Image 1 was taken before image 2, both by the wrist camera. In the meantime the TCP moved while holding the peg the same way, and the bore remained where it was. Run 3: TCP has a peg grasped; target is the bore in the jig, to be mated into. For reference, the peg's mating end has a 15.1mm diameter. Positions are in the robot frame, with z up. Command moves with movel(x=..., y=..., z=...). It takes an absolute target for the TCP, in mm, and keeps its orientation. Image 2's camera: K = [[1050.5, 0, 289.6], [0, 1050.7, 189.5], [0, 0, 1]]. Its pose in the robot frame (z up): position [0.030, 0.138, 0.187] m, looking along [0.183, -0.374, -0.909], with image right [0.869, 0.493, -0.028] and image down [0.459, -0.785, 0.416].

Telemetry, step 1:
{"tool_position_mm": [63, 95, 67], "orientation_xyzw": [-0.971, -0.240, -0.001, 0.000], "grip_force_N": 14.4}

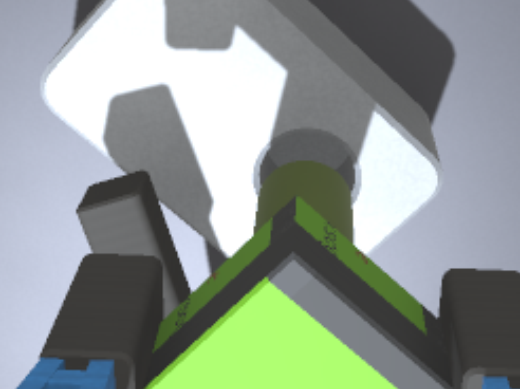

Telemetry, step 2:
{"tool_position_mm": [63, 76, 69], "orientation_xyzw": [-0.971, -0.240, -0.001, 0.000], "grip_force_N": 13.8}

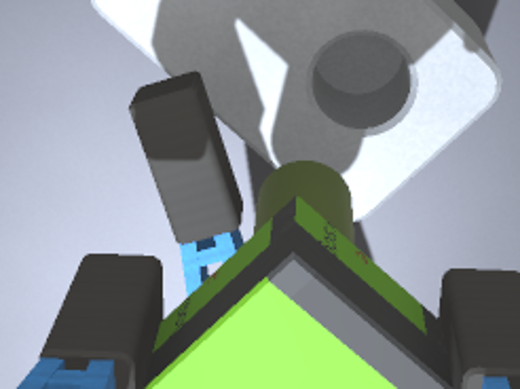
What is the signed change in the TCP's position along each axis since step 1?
[0, -19, 2]

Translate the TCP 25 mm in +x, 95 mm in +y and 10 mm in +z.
movel(x=88, y=171, z=79)
